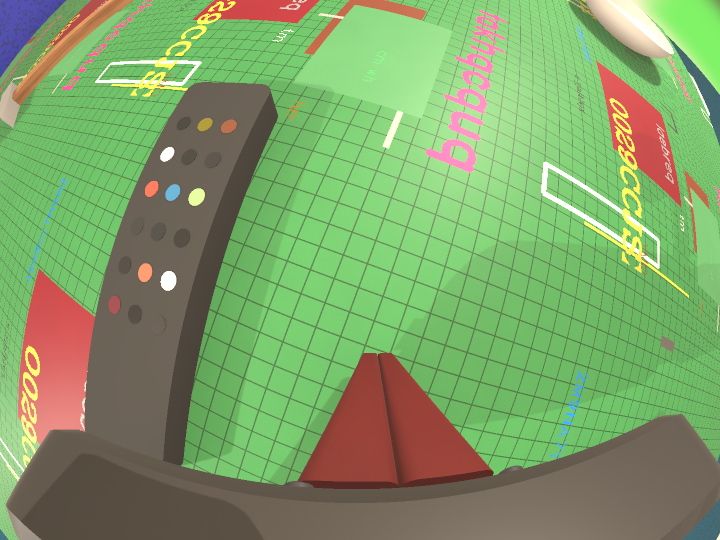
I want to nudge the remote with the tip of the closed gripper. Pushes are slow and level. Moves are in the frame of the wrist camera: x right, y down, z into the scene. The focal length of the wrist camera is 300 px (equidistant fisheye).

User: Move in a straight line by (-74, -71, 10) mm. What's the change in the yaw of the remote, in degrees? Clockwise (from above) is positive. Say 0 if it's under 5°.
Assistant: -19
